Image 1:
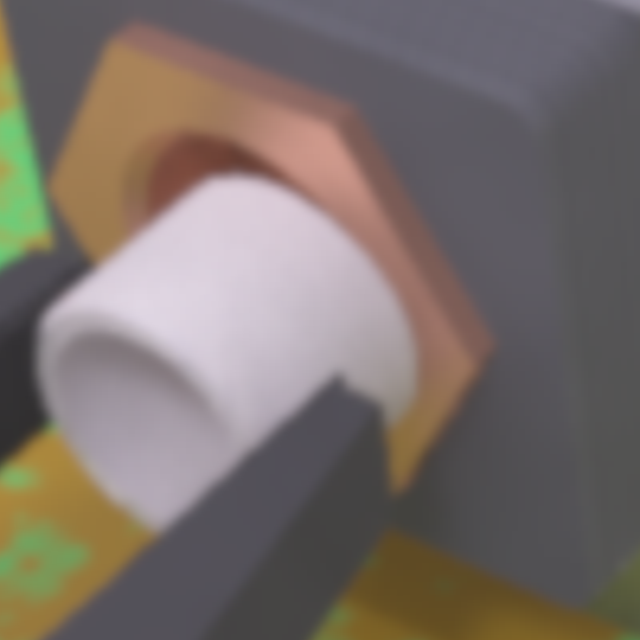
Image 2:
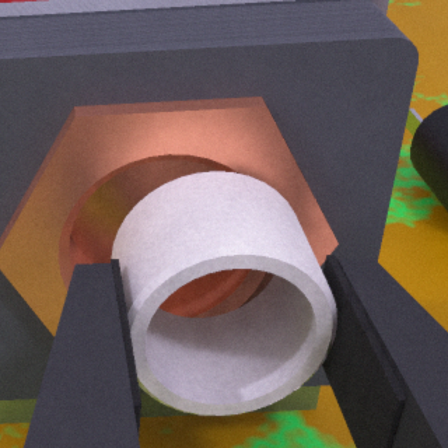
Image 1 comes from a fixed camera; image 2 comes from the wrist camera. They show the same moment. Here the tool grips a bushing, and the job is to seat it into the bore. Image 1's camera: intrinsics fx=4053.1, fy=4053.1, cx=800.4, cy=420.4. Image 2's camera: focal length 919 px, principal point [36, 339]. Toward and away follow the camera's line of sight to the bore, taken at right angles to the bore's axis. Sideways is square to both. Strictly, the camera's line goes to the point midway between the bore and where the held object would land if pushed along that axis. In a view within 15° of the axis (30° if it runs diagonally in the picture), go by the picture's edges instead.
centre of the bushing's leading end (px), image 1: [296, 306]
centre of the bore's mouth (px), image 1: [254, 275]
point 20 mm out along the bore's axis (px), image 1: [135, 378]
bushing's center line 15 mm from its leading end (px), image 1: [207, 384]
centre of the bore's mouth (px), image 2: [165, 252]
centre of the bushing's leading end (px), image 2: [205, 257]
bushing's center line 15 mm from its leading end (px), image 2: [220, 306]
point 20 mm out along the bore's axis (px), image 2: [180, 319]
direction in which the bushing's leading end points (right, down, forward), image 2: [-0.01, -0.61, 0.80]
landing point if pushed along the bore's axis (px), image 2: [204, 253]
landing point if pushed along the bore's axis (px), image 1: [304, 299]
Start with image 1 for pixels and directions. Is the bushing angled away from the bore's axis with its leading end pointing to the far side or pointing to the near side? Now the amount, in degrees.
0°
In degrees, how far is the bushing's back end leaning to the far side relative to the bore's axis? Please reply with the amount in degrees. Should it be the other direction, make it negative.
0
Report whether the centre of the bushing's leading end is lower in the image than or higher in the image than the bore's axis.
lower
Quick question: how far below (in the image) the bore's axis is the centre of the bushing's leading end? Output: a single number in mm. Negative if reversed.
6
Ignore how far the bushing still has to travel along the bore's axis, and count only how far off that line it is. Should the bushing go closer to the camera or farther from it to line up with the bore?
Farther
